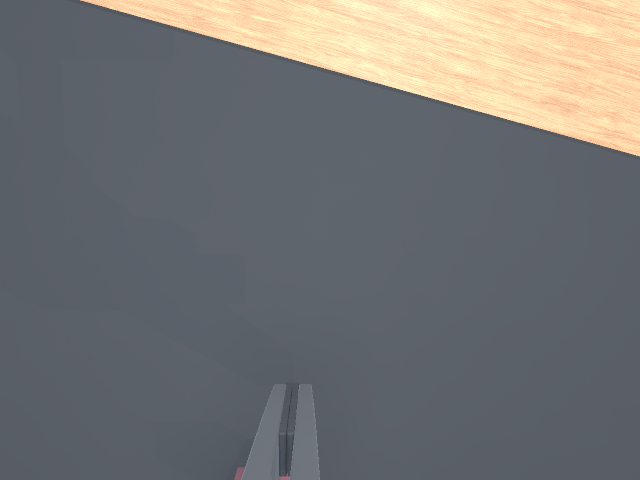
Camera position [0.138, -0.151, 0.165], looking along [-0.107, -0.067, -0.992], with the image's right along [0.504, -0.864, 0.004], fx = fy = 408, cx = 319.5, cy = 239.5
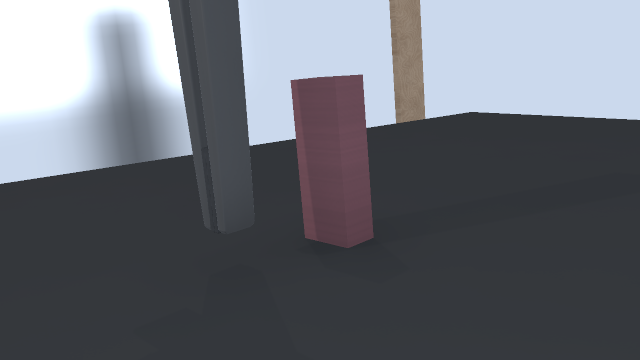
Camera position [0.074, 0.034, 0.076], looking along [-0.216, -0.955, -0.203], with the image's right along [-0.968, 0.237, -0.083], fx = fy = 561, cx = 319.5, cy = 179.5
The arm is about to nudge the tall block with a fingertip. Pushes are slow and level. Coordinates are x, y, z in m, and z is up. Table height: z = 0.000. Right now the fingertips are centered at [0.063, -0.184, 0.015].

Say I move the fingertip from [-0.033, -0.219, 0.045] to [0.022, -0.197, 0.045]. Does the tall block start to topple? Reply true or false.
true
